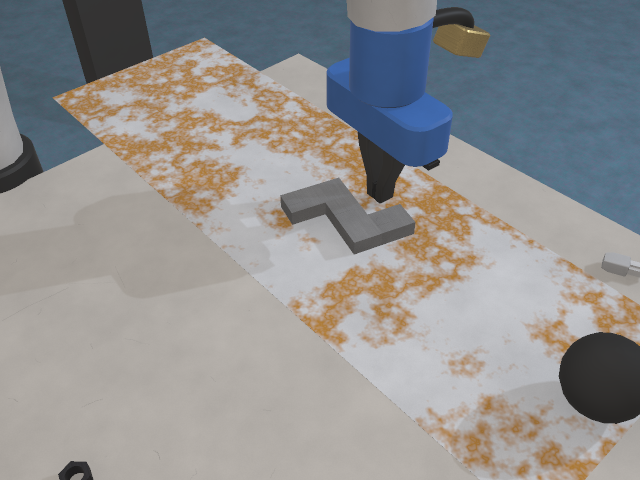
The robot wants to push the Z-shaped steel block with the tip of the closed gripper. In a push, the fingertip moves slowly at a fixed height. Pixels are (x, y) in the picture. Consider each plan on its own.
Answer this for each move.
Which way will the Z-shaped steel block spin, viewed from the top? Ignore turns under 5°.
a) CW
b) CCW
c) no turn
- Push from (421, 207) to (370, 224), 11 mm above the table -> a
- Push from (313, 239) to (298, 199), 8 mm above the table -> a
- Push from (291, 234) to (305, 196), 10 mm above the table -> a
